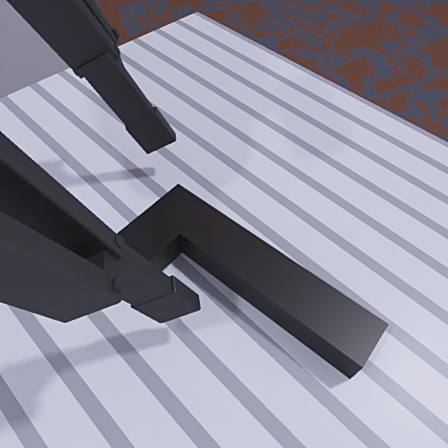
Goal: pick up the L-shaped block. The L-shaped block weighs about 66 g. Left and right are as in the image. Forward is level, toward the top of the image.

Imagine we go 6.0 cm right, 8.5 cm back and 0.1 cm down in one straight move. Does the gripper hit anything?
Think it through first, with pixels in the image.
Path of the gripper's tip: (169, 213) to (303, 385)
Height above the table: 2.1 cm to 2.1 cm
After 3.1 cm, a finger hits the L-shaped block at (177, 184).
Answer: Yes
